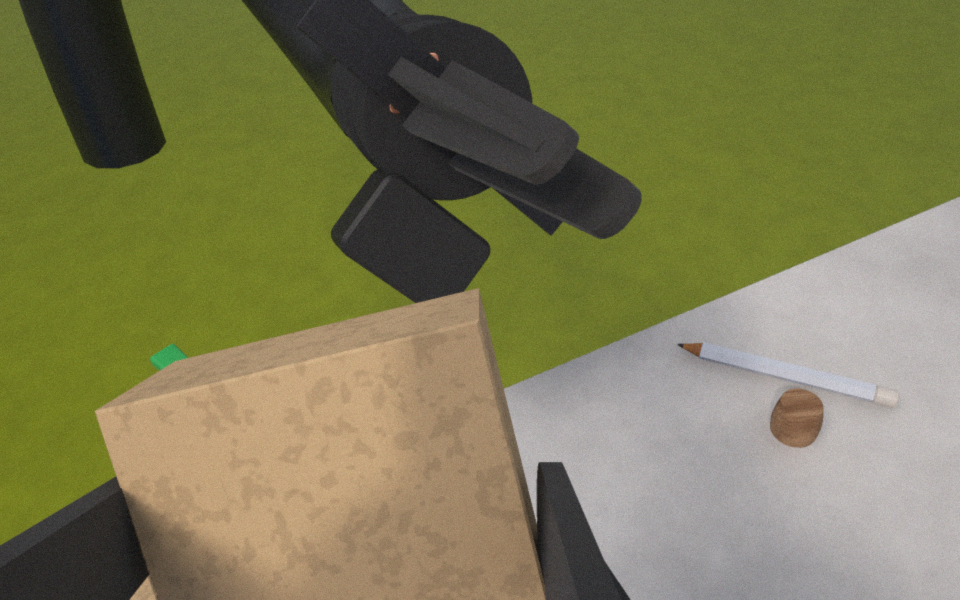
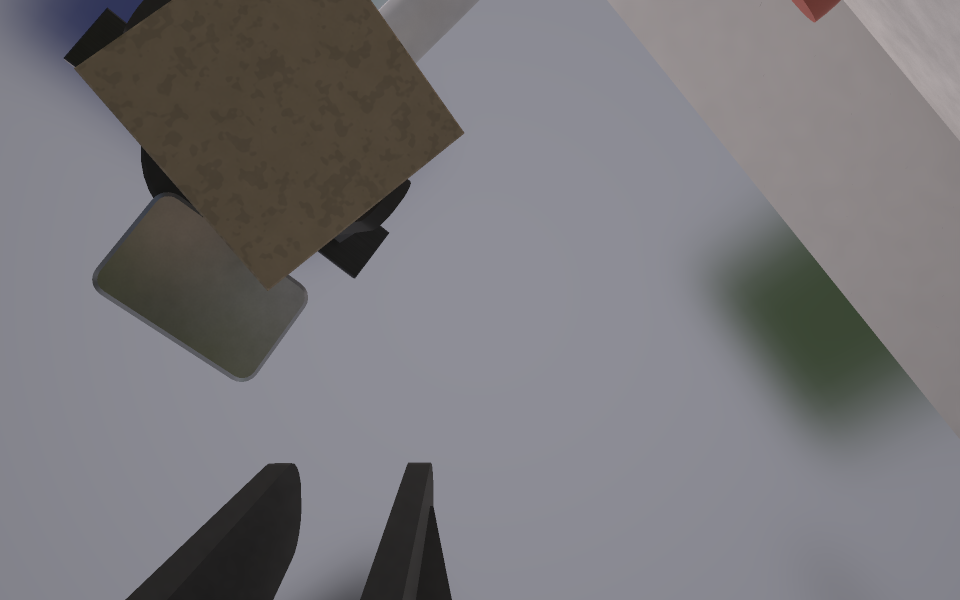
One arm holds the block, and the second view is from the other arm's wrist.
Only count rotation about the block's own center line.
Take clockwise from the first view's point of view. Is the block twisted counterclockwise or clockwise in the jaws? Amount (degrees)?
Counterclockwise, 13°
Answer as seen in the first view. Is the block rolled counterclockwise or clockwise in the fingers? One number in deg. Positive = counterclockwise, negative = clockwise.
13
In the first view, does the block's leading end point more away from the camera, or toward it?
Away
